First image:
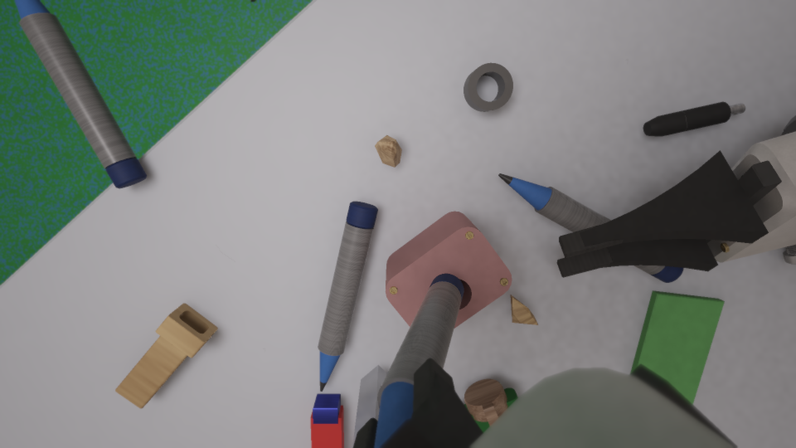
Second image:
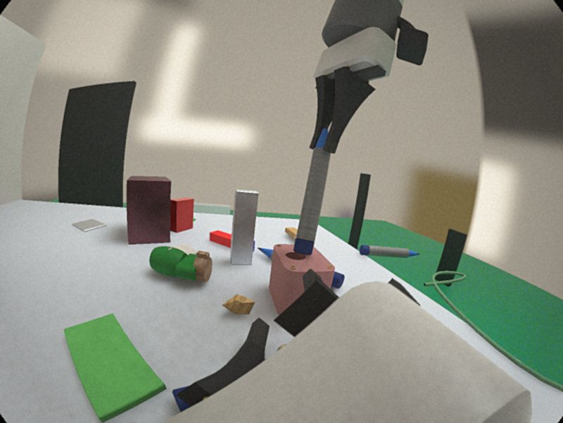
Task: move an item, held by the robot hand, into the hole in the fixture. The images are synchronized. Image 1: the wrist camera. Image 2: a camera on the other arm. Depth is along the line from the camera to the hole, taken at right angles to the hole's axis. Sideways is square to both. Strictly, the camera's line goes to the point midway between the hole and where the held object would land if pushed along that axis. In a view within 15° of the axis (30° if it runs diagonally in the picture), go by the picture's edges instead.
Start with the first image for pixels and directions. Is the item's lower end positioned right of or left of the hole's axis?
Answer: left
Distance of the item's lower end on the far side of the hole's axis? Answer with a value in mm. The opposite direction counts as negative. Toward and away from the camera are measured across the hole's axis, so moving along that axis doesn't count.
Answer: -5.4
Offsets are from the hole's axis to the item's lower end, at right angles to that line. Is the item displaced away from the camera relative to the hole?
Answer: No
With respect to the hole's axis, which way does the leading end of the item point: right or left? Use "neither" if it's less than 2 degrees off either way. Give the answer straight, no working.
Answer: right
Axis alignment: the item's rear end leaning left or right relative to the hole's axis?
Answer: left
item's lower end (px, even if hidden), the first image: (447, 288)
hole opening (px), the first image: (454, 294)
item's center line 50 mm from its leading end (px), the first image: (429, 336)
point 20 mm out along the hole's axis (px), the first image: (461, 311)
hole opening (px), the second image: (295, 255)
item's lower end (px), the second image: (302, 253)
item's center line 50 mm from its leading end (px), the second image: (314, 194)
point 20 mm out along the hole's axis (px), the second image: (299, 232)
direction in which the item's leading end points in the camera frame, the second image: [-0.20, 0.98, -0.06]
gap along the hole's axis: 2.3 mm
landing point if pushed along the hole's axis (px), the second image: (301, 255)
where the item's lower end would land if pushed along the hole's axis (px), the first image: (446, 286)
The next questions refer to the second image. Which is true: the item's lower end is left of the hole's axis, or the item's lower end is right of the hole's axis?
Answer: right
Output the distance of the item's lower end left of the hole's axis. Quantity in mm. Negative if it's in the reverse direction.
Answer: -5.1
